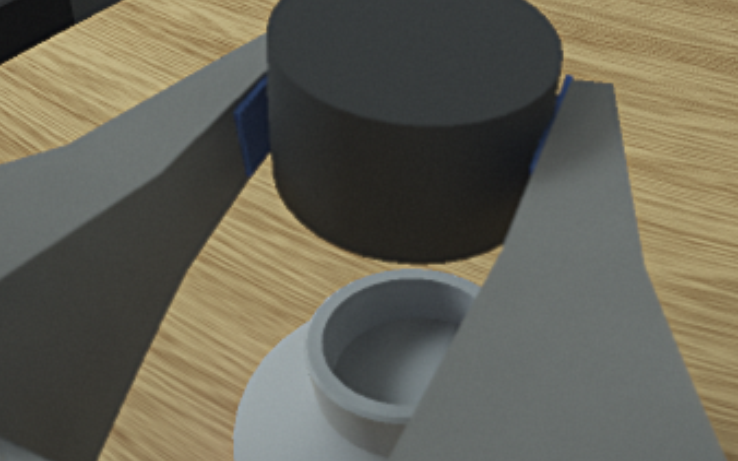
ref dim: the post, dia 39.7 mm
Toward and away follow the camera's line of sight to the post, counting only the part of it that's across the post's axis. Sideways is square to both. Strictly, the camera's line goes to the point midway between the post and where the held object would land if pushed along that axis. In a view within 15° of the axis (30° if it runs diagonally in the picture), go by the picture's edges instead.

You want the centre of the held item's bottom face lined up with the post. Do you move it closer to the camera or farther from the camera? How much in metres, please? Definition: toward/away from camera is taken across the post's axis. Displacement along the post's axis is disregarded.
closer, 0.0044 m

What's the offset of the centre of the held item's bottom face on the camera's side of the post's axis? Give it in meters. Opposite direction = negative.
-0.0044
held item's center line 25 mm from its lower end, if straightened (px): (395, 37)
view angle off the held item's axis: 50 degrees
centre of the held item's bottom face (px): (408, 169)

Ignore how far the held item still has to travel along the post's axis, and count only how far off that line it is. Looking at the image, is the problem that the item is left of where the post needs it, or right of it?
It's right of it.

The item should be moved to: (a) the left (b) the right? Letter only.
a

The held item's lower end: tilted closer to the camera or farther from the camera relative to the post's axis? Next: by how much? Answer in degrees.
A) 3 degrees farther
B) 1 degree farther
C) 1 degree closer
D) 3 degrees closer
A

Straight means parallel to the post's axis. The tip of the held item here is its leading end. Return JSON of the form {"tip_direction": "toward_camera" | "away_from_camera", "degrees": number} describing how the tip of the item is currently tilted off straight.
{"tip_direction": "away_from_camera", "degrees": 3}

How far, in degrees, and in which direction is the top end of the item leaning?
7° to the right
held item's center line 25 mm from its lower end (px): (414, 42)
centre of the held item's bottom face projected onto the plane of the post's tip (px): (429, 319)
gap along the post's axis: 0.0360 m
